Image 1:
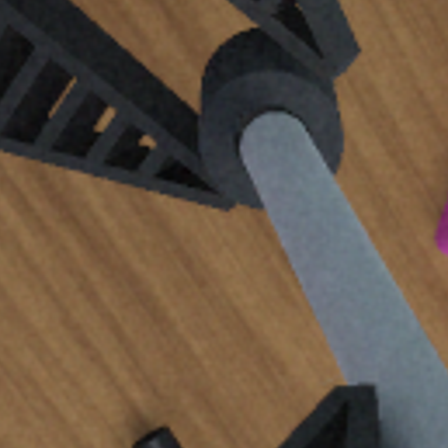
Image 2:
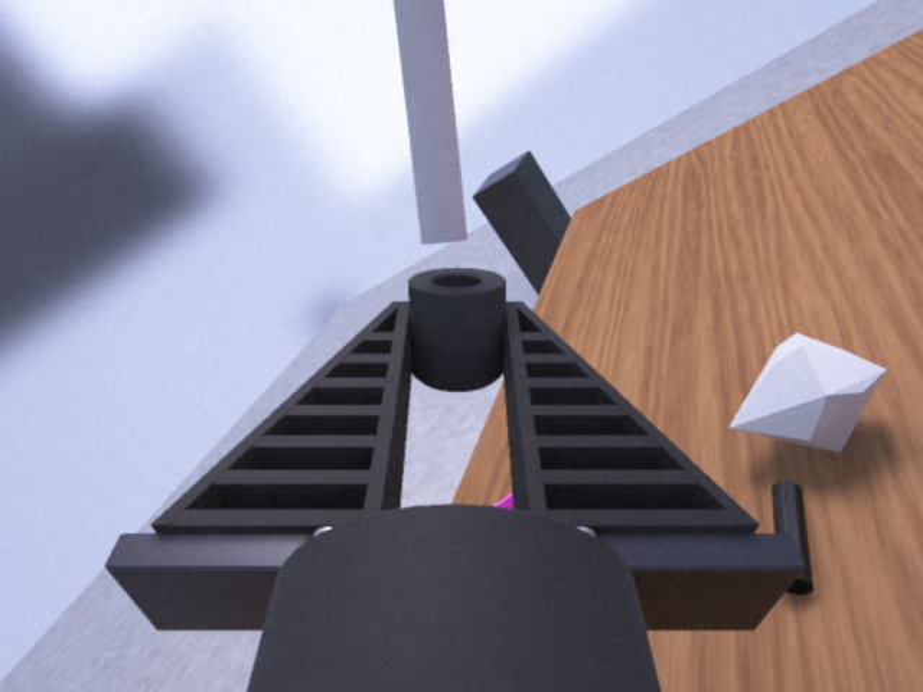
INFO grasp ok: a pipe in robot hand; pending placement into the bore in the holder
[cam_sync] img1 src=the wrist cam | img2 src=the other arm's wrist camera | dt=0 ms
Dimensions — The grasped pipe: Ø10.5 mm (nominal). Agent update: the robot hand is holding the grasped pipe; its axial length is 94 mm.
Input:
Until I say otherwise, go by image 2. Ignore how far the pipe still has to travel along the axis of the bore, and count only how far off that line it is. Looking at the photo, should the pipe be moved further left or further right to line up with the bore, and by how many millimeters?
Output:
Further right, 2.8 mm
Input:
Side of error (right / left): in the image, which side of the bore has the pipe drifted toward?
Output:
Left
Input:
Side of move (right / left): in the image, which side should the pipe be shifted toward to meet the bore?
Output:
Right
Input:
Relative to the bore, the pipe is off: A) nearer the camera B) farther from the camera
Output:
A
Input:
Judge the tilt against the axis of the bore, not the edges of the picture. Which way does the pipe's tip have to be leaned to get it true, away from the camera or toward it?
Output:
Away
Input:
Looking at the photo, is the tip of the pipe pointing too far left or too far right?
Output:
It's pointing too far right.
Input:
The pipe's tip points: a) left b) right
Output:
b
